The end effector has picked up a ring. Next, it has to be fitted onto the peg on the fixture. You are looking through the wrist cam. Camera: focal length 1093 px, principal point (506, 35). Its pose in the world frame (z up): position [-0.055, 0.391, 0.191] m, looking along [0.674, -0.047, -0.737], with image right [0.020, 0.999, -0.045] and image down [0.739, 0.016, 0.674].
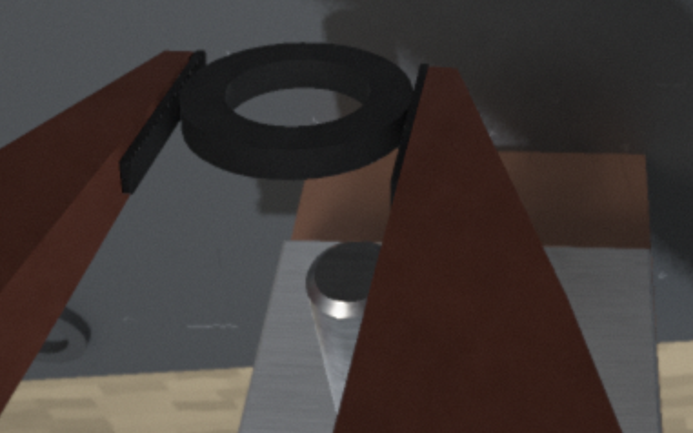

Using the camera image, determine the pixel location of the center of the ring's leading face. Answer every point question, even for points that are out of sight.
(299, 120)
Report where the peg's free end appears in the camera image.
(351, 271)
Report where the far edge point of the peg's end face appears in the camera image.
(345, 243)
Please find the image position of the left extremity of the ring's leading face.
(181, 130)
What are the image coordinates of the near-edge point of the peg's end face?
(357, 301)
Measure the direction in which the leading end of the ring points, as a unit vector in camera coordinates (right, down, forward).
[-0.05, 0.91, 0.42]
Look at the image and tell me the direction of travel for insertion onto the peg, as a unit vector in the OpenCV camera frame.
[0.02, 0.74, 0.67]
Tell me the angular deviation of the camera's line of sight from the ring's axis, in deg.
61°
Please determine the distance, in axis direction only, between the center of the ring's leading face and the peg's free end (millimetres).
47 mm
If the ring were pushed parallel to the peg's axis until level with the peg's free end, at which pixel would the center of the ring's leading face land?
(341, 317)
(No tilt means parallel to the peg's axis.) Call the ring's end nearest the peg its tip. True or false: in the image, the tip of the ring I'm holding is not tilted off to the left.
False
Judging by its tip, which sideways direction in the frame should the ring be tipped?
Right
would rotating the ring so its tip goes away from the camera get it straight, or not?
yes
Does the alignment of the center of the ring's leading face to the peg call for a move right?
yes
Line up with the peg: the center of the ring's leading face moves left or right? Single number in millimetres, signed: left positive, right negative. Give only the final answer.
-3
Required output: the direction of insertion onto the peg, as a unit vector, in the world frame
[1.00, 0.00, 0.00]
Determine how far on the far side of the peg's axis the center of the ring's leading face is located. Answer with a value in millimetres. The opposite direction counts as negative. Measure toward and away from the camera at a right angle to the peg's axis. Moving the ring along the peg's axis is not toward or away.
-9
